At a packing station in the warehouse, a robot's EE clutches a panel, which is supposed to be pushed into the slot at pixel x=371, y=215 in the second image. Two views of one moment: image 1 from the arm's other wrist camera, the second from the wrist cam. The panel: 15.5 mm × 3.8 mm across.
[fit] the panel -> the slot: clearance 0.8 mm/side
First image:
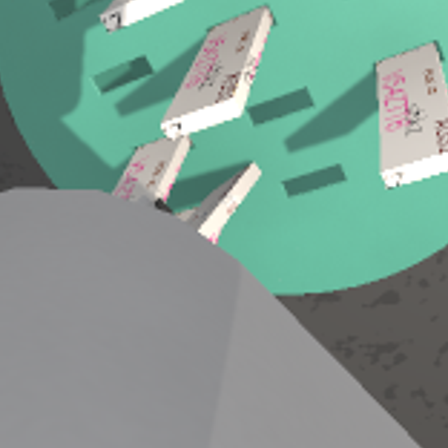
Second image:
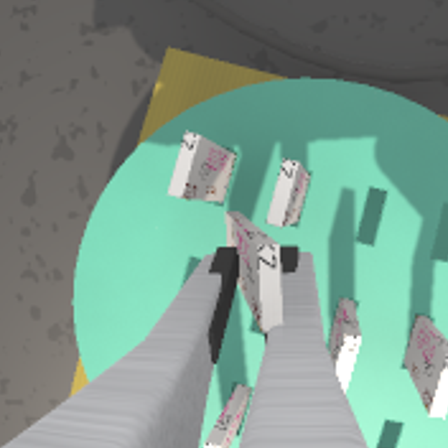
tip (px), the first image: (236, 182)
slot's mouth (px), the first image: (121, 76)
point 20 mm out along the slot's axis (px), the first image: (97, 109)
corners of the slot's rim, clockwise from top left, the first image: (91, 78), (143, 56), (153, 73), (100, 95)
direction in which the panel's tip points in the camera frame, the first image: [0.45, -0.28, 0.85]
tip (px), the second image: (232, 236)
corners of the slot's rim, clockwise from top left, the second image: (369, 186), (387, 190), (373, 244), (356, 240)
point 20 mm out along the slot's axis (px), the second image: (375, 216)
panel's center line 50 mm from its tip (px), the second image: (250, 260)
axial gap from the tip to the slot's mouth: 3.9 mm
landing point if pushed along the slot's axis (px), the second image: (234, 236)
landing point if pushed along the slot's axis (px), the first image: (238, 175)
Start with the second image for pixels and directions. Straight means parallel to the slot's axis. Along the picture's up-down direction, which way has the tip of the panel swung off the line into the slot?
Upward
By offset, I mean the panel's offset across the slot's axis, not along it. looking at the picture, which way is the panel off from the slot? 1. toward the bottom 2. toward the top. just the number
1
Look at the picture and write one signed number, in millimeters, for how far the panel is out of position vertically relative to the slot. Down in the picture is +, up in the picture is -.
+6.4 mm
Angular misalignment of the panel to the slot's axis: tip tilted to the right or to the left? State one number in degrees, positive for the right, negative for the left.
-13
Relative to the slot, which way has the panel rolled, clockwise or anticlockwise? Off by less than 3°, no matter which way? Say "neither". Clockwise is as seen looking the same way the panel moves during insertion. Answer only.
anticlockwise
